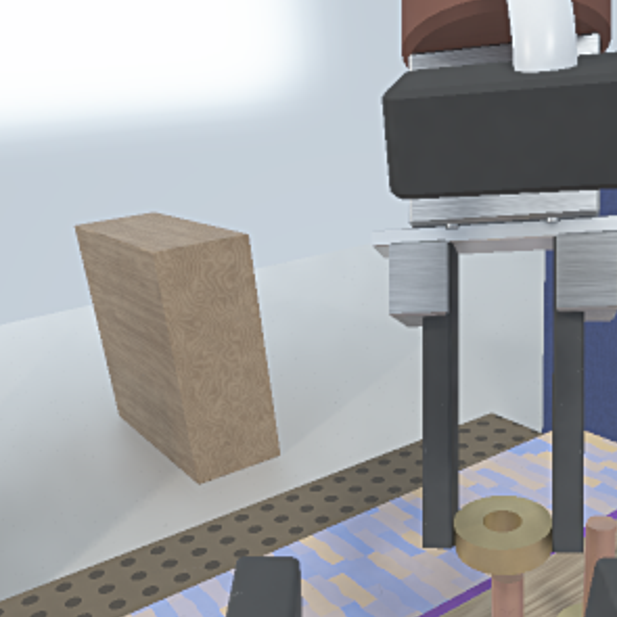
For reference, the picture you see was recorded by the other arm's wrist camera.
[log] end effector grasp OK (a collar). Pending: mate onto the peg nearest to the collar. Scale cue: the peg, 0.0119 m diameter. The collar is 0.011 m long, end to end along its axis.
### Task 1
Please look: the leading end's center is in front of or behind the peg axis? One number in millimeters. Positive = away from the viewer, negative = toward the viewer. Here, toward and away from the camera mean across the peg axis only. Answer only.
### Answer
-0.9

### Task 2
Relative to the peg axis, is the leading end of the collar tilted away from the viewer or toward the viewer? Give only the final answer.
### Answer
Away

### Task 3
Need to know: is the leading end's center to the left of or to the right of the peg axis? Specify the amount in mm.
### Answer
1.4 mm left

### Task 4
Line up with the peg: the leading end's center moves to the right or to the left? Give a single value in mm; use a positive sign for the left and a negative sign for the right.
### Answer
-1.4
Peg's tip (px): (507, 573)
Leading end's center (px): (503, 546)
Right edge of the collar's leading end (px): (552, 546)
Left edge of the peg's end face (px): (491, 573)
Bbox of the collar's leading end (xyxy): [455, 520, 552, 575]
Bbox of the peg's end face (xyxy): [491, 564, 523, 583]
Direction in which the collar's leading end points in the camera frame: [0.11, 0.88, 0.46]
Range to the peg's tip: 29.8 cm
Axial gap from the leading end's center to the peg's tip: 12.6 mm
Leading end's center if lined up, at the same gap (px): (507, 545)
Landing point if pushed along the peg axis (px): (503, 575)
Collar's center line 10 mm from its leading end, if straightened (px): (503, 522)
